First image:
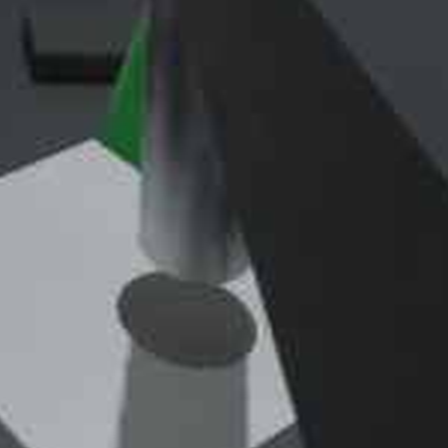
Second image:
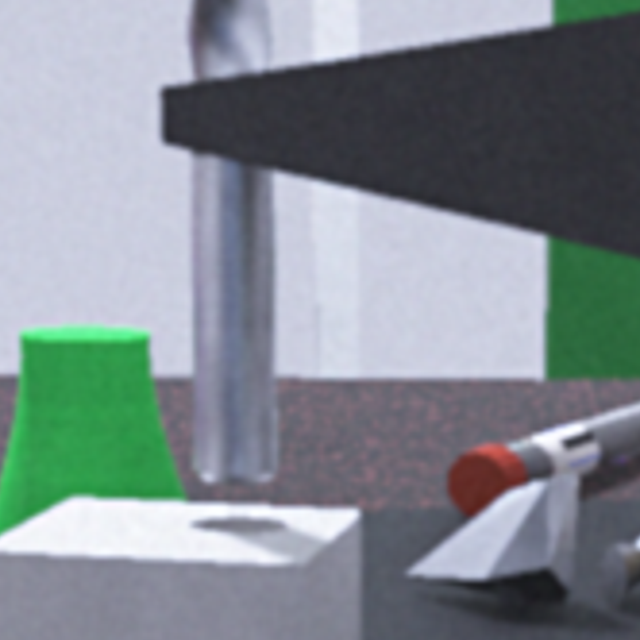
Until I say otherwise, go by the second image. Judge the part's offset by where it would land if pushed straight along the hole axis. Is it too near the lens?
No

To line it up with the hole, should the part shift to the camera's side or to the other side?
the camera's side

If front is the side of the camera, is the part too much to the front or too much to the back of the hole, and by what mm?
Too much to the back, 1.3 mm.
